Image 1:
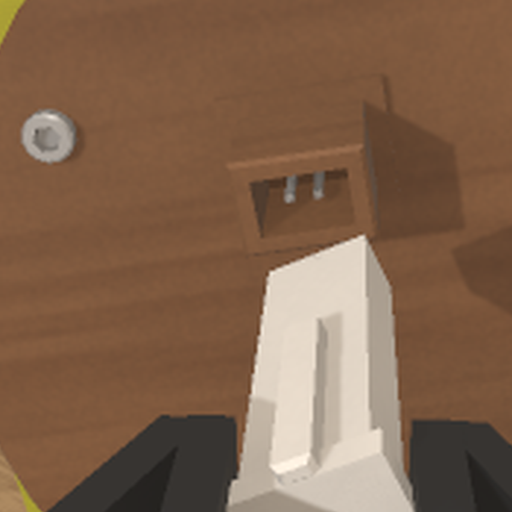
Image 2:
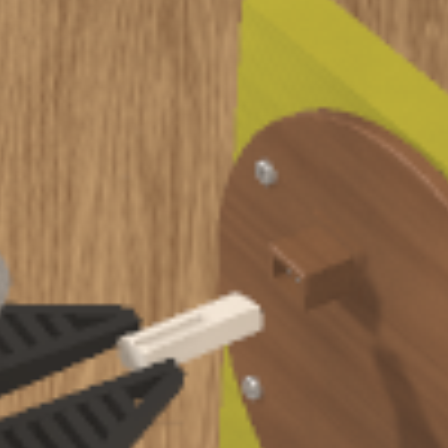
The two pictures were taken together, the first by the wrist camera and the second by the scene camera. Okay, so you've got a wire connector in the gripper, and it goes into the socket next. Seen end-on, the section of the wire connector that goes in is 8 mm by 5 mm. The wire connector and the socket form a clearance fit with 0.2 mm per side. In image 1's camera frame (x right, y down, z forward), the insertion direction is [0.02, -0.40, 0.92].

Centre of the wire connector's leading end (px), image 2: (250, 310)
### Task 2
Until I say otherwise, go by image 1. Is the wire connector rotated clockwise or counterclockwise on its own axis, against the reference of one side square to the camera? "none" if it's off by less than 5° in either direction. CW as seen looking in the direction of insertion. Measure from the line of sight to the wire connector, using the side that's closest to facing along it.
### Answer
Counterclockwise
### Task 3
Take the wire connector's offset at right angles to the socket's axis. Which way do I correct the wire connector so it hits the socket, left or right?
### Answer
left
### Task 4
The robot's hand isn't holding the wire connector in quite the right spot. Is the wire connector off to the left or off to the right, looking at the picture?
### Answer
It's off to the right.
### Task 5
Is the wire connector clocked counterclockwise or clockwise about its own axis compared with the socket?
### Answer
Counterclockwise
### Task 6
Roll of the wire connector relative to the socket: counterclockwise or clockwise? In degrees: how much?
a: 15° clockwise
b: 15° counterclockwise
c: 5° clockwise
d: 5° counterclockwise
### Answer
b
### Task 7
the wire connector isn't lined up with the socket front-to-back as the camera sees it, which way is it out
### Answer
back, away from the camera
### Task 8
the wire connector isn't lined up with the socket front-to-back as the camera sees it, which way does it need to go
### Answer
forward, toward the camera
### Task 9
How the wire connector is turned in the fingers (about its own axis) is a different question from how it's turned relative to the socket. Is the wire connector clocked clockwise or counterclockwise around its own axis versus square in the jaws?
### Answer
Counterclockwise
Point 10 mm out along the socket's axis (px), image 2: (242, 295)
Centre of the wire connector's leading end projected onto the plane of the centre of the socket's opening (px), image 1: (332, 224)
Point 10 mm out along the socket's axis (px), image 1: (297, 258)
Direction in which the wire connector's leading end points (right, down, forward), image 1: [0.02, -0.41, 0.91]
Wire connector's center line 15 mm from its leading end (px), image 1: (325, 393)
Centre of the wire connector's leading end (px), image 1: (330, 278)
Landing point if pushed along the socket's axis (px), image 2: (291, 293)
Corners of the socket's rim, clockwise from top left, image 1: (249, 182), (346, 167), (356, 224), (260, 238)
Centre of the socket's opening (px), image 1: (303, 203)
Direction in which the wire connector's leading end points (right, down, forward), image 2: [0.75, -0.33, 0.57]
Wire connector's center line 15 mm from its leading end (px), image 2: (184, 337)
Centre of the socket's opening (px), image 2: (285, 278)
